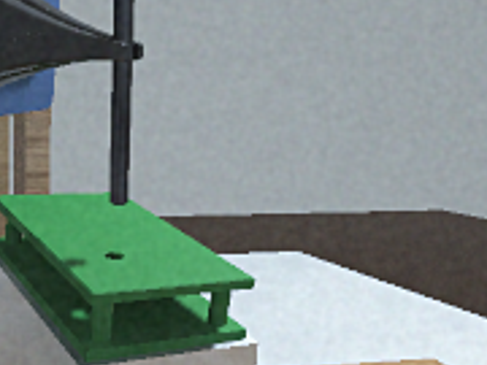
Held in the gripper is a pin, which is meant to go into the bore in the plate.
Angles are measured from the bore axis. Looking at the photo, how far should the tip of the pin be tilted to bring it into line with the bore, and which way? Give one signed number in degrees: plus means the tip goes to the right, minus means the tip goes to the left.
-4°
